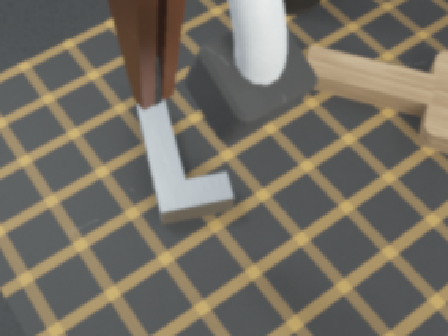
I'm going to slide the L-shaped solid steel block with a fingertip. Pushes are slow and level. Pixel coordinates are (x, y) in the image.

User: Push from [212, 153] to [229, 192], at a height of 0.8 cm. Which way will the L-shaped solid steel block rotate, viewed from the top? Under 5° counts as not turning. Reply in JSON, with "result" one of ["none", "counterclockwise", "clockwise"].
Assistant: {"result": "clockwise"}
